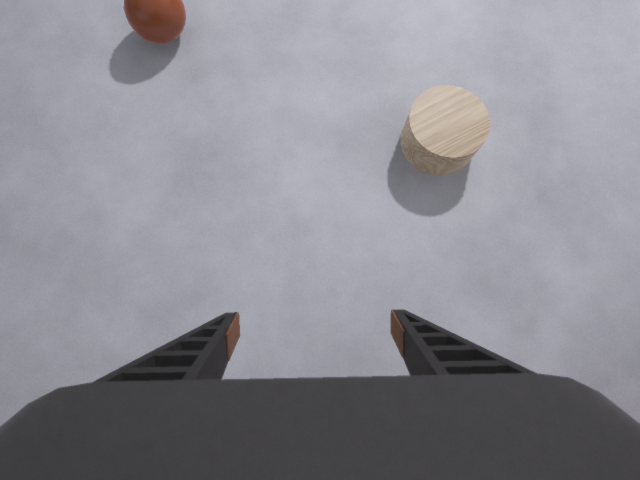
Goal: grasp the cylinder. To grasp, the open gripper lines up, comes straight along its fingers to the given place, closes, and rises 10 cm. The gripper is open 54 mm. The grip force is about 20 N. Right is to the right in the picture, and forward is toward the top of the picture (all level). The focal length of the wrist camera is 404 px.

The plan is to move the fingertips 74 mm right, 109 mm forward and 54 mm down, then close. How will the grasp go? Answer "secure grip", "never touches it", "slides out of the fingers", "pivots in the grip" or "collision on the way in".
secure grip

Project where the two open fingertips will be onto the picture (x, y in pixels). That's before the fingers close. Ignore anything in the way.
[400, 129] and [497, 128]

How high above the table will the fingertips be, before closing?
19 mm

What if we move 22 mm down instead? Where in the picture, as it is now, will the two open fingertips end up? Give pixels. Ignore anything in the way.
[249, 327] and [380, 325]

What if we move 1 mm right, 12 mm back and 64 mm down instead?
[263, 354] and [370, 352]
